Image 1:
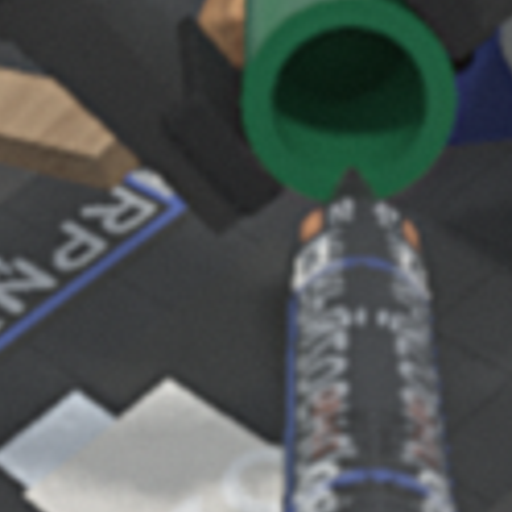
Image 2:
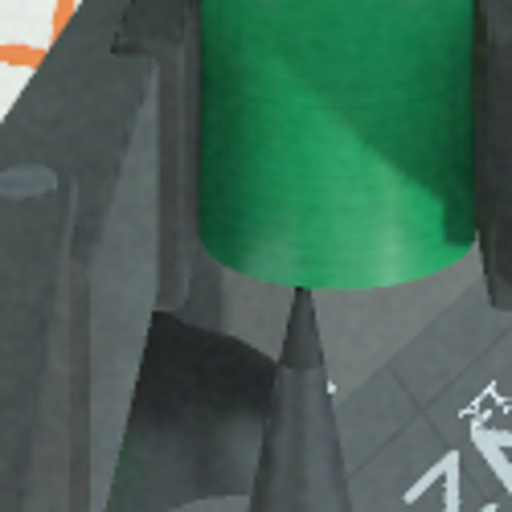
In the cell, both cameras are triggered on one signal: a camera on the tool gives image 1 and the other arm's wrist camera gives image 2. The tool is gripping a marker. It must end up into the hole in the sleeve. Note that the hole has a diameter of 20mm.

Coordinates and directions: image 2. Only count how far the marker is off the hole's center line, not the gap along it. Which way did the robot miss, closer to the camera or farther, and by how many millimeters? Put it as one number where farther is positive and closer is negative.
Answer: +4.5 mm
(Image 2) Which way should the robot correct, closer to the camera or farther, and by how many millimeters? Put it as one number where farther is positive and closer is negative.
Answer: -4.5 mm
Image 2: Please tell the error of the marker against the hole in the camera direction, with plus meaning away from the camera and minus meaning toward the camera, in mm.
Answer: +4.5 mm
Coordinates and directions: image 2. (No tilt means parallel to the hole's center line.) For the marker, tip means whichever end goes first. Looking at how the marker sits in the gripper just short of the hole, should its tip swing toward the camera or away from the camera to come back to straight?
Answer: Its tip should swing 2° toward the camera.
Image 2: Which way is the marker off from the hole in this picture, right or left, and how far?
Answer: Left, 3.4 mm
